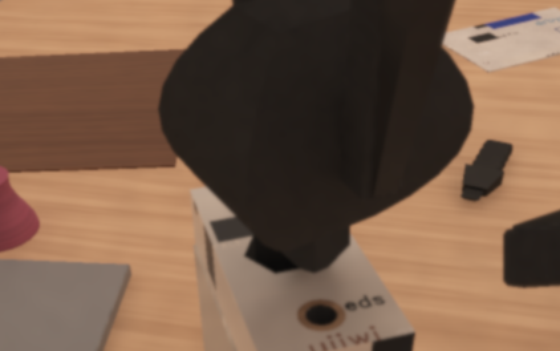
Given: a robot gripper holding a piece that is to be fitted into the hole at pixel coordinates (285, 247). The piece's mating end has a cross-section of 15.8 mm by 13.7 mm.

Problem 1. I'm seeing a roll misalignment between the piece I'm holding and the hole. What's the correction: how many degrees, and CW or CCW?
13° CW
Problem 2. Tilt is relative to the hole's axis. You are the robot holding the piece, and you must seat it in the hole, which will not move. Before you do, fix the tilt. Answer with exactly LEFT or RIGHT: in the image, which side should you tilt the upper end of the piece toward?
RIGHT
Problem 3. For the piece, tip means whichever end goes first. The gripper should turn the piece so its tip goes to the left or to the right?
So the tip goes to the left.
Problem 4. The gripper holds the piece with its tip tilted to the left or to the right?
The tip is tilted to the right.
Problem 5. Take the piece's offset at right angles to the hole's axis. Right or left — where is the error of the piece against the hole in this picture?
Right
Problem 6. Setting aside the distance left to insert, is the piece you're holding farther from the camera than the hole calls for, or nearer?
Nearer
